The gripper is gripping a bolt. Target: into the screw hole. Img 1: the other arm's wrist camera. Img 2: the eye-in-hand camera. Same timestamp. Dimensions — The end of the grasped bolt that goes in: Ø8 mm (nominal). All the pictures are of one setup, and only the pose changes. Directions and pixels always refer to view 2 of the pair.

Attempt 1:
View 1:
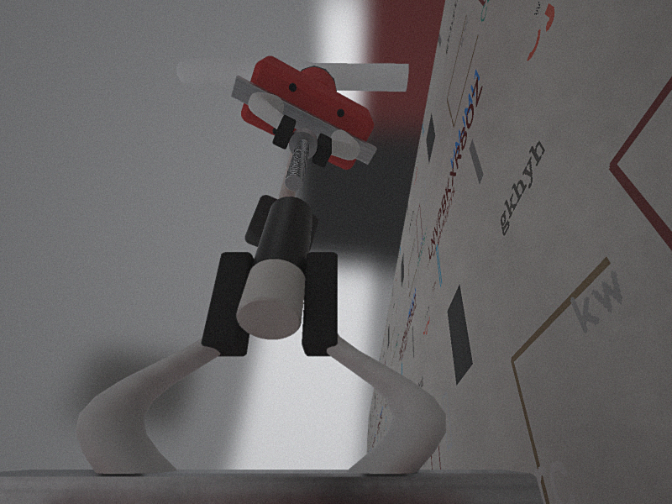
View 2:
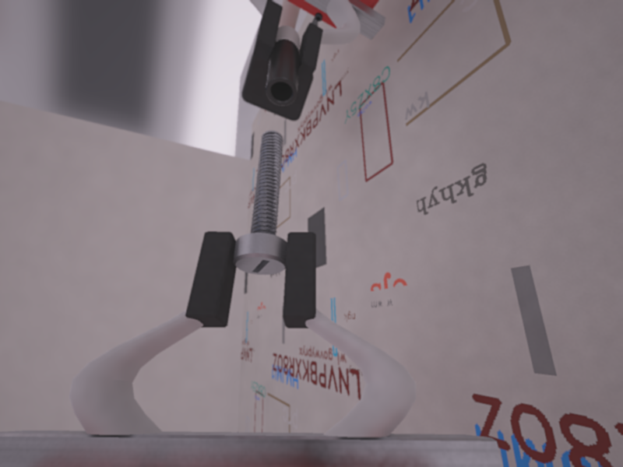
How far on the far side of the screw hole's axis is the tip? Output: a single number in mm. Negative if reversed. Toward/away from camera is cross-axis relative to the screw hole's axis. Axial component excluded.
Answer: -8.0

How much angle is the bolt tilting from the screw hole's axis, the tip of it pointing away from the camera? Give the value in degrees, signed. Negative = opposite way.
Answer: -2

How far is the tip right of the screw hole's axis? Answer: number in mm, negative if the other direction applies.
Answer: -1.7
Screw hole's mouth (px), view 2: (281, 92)
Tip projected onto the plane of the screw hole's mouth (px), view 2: (279, 75)

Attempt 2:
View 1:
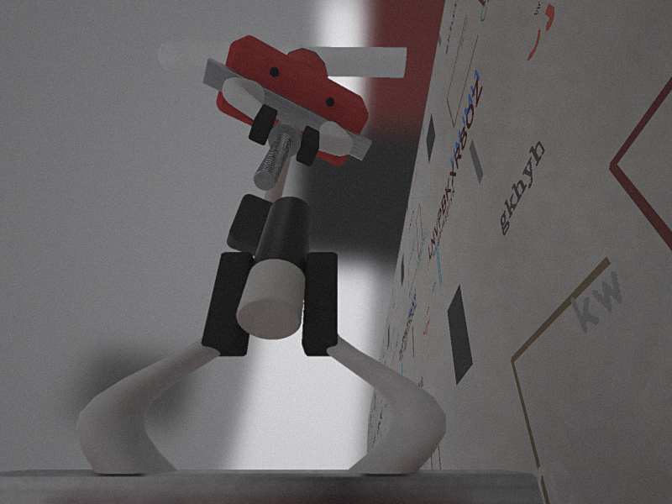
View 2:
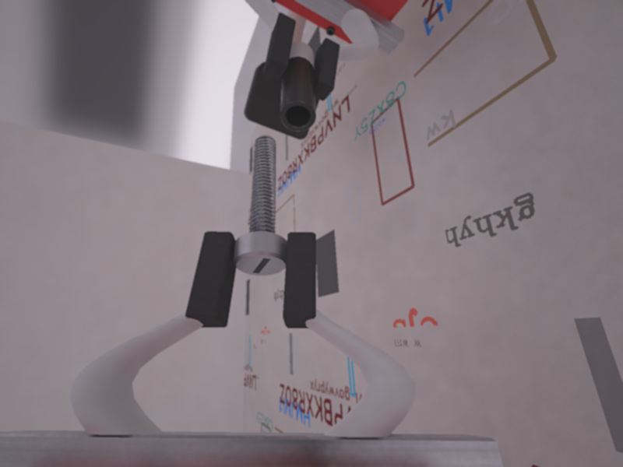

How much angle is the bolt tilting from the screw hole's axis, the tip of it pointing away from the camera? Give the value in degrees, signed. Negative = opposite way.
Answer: 0

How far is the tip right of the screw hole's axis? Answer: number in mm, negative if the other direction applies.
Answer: -11.8
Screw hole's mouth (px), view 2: (298, 117)
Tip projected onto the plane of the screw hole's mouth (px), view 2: (267, 117)

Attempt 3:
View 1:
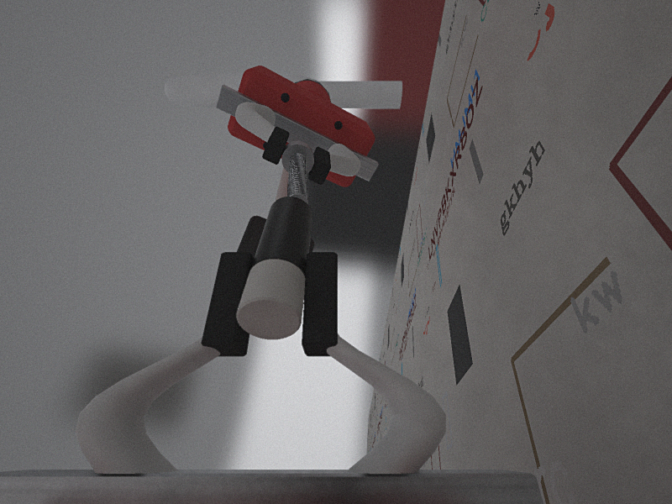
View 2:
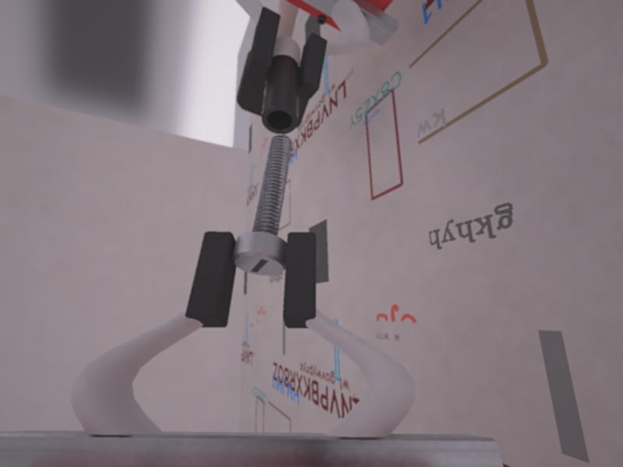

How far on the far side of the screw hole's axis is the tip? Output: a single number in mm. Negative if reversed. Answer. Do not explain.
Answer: -2.2

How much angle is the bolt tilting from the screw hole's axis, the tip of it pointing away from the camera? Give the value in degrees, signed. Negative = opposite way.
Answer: 3

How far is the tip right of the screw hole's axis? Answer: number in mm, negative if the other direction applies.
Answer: 1.3
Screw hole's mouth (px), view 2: (279, 121)
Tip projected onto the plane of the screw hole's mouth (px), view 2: (283, 117)

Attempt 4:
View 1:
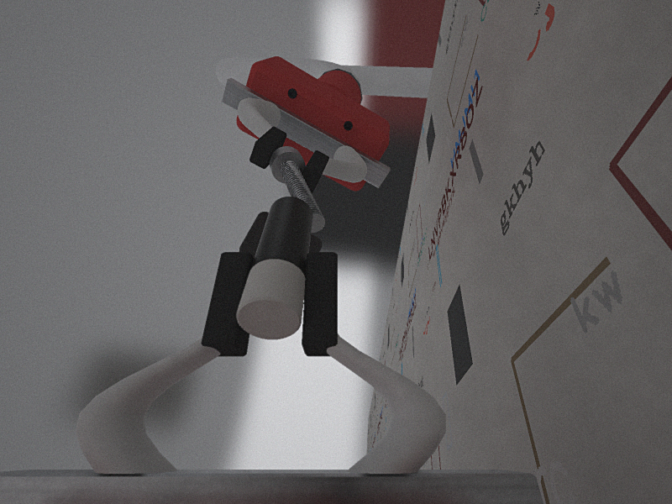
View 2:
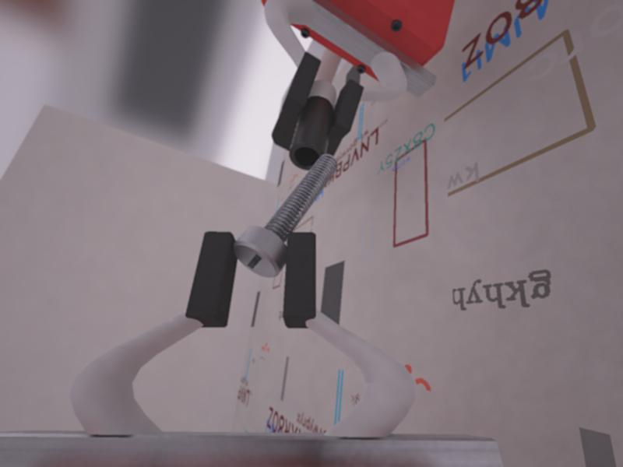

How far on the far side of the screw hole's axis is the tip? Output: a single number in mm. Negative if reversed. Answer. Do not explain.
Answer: -3.0

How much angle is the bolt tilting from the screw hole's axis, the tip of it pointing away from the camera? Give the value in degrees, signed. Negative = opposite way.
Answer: 2

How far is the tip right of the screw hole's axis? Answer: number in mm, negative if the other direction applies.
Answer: 8.7
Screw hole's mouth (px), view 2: (306, 157)
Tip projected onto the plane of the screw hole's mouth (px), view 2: (330, 156)

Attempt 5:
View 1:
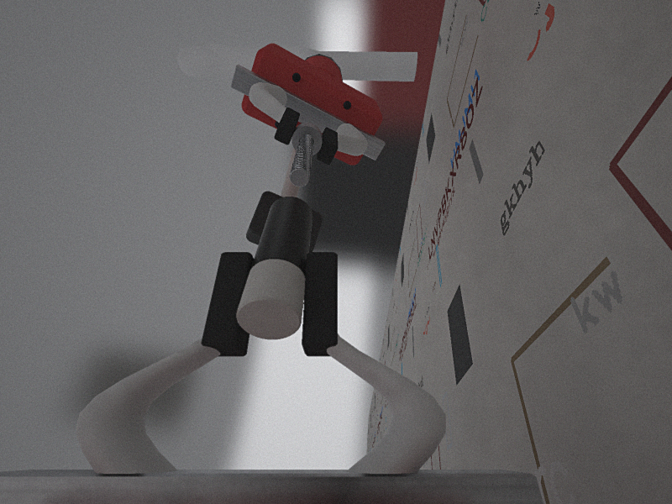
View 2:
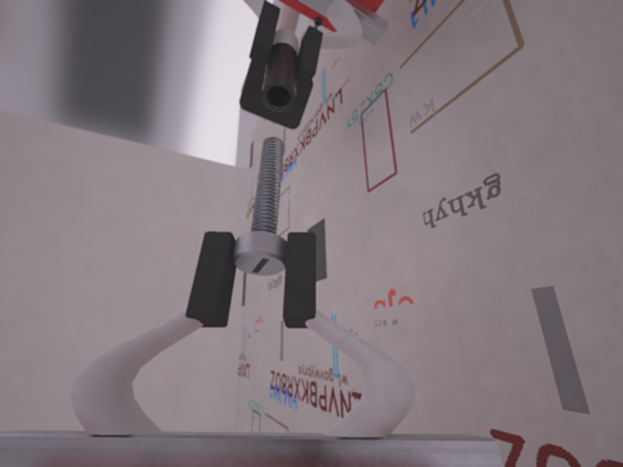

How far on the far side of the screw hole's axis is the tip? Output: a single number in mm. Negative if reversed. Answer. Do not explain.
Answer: 0.0

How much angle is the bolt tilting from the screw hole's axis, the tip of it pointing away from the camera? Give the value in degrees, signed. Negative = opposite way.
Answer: 0

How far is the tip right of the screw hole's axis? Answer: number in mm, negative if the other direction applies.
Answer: 0.0
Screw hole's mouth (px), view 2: (278, 97)
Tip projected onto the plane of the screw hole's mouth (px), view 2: (278, 97)

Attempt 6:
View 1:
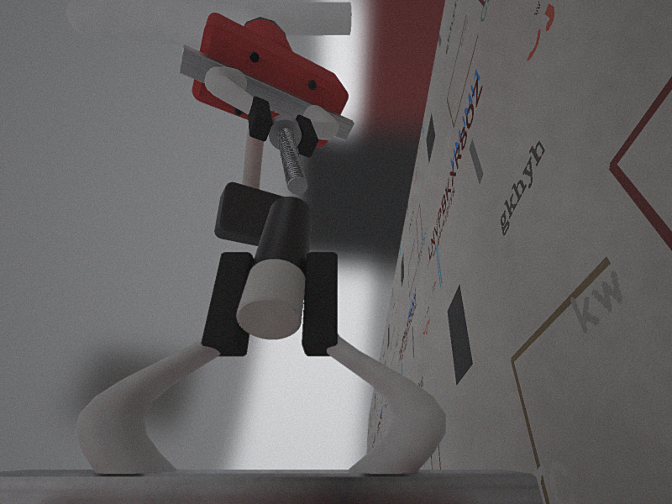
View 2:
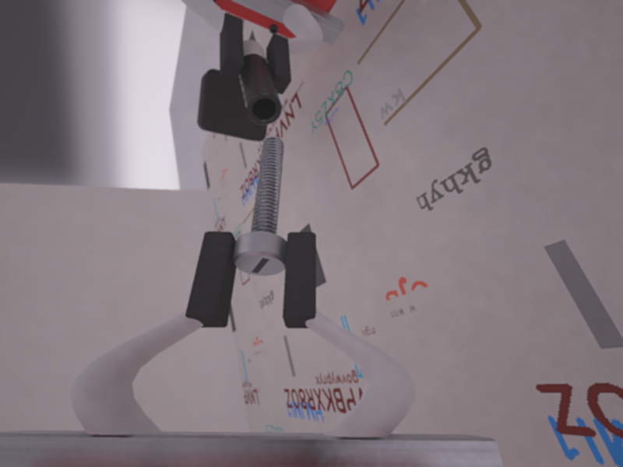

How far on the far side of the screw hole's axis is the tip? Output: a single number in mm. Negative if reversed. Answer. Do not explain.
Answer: 0.6
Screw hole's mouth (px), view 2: (264, 110)
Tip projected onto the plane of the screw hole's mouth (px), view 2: (264, 111)
